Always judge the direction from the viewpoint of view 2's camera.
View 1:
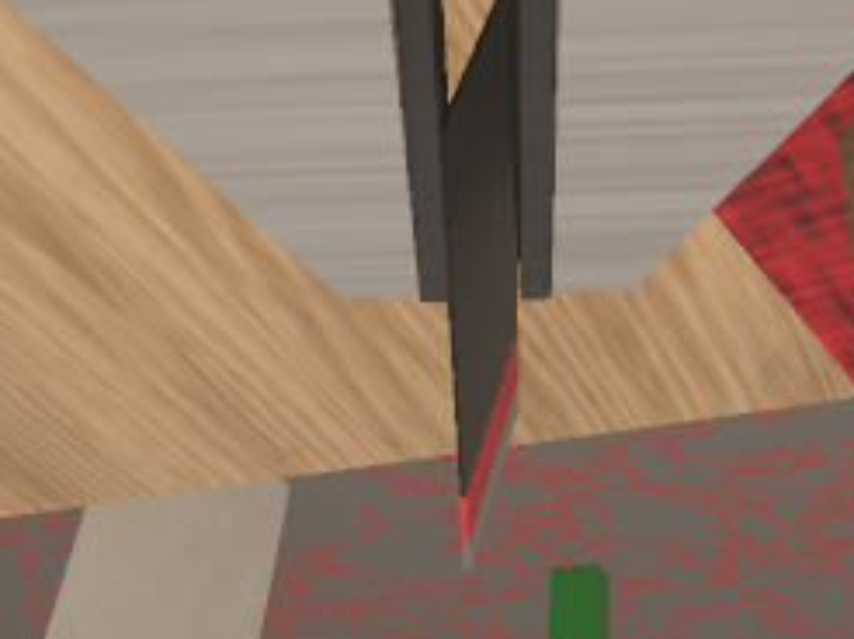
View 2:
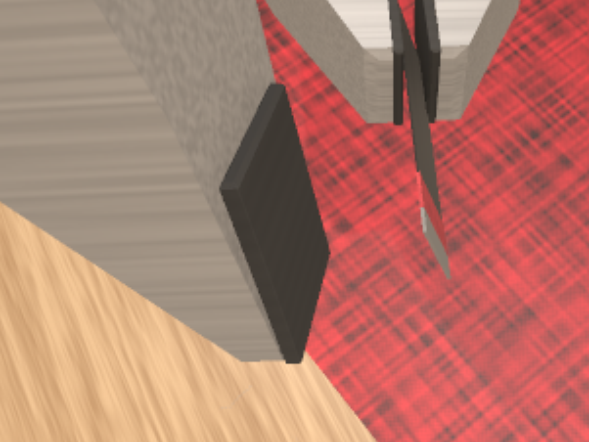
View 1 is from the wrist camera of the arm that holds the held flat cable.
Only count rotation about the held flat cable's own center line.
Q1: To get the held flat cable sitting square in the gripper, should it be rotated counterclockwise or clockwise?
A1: Clockwise
